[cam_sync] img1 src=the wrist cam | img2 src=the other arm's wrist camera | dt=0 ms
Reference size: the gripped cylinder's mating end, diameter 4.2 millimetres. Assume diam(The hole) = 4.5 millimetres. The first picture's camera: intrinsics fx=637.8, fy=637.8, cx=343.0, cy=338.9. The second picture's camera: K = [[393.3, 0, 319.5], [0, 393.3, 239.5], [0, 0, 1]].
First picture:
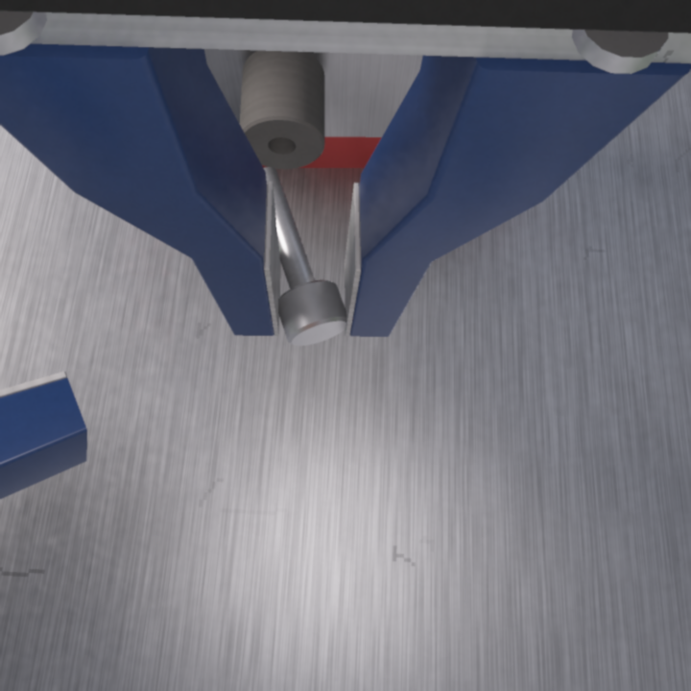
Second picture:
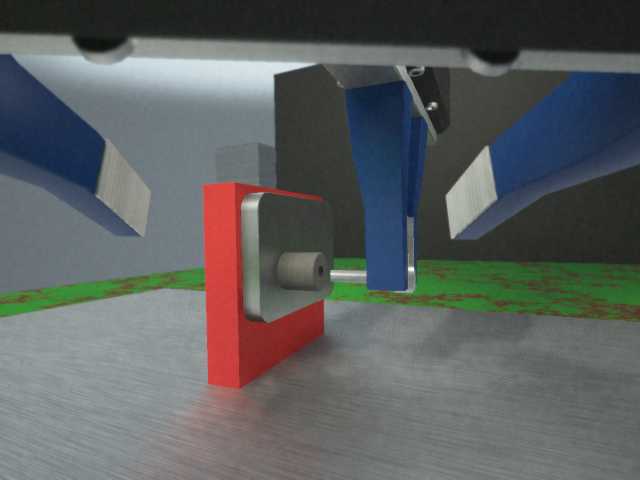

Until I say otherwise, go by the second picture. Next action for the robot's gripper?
Tilt the gripped cylinder's rear end 18.6° closer to the camera, pivoting on its tip. Shift the gripped cylinder 1.2 mm up in the image and 2.6 mm farther from the camera. Then guide it straight in.
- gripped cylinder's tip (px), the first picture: x=264, y=174
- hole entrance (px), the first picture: x=281, y=146
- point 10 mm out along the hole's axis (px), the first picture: x=280, y=199
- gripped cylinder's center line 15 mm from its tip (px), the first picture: x=292, y=256
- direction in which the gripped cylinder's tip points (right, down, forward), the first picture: [-0.32, -0.91, 0.26]
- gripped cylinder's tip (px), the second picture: x=330, y=275
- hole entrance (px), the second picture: x=320, y=271
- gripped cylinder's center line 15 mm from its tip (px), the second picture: x=374, y=277
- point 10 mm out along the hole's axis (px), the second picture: x=347, y=272
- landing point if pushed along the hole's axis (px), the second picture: x=317, y=275
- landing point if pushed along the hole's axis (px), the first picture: x=265, y=149
